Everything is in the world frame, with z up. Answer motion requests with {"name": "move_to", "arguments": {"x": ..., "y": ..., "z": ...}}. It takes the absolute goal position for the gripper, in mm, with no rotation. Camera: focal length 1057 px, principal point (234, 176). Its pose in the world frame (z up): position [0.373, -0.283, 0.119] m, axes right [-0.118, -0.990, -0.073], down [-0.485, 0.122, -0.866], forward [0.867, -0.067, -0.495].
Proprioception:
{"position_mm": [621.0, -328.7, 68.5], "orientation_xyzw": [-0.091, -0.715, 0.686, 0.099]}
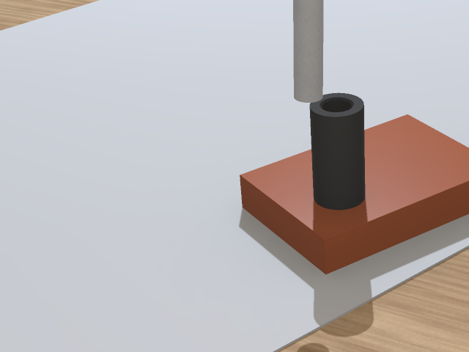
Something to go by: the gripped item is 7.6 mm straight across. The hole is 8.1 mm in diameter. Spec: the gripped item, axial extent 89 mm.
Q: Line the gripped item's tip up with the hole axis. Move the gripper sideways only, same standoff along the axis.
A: {"name": "move_to", "arguments": {"x": 626.6, "y": -337.3, "z": 68.5}}
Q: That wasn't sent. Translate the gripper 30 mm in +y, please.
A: {"name": "move_to", "arguments": {"x": 621.0, "y": -298.7, "z": 68.5}}
